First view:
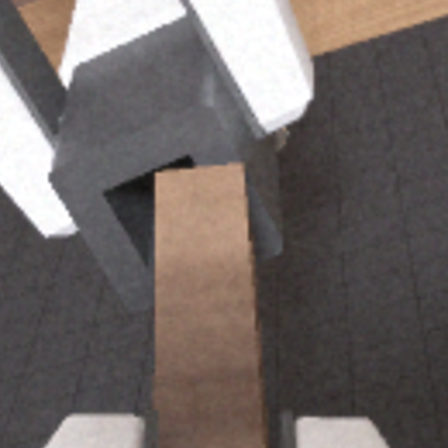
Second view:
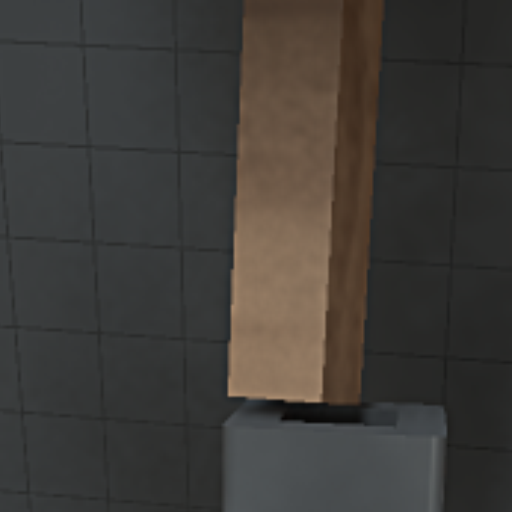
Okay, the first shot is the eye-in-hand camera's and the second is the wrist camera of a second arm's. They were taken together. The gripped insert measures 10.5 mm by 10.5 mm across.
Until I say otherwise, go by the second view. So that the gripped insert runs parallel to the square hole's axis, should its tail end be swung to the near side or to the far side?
near side
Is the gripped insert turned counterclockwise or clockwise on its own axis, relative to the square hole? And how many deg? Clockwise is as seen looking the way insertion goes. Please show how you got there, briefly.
Across its tip, its midline runs from (250, 396) to (341, 403)
Matched to the square hole, that would run from (246, 396) to (344, 403)
So it's rolled about 19° clockwise
Answer: clockwise, 19 degrees
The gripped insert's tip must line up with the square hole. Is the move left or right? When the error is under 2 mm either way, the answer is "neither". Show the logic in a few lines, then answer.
Tip at (295, 399), square hole at (341, 415)
Gap along the axis ≈ 1.4 mm
Pushed straight in, it lands at (295, 412)
Its miss has a component of 46.3 px left
Scale that way ≈ 9.46 px/mm
Offset = 46.3 / 9.46 = 4.9 mm
Answer: right
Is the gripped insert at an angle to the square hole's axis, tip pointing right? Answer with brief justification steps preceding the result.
Tip at (295, 399)
30 mm back along its center line: (310, 101)
If it were straight, that would be at (300, 94)
The difference has a component of 9.4 px right
At about 10.06 px/mm, that's 9.4 / 10.06 = 0.9 mm
Its tail end leans asin(0.9 / 30) = 2° that way, so its tip points left
Answer: no
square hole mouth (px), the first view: (168, 213)
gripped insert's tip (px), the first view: (204, 204)
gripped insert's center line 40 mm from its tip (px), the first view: (214, 434)
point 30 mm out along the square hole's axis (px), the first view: (158, 349)
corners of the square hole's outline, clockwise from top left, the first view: (101, 191), (189, 153), (233, 233), (148, 269)
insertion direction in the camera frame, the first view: [-0.05, -0.61, 0.79]
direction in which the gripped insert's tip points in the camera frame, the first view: [-0.08, -0.70, 0.71]
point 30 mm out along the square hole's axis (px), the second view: (350, 112)
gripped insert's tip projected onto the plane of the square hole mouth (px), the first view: (205, 198)
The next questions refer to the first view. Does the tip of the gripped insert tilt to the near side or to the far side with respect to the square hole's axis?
near side
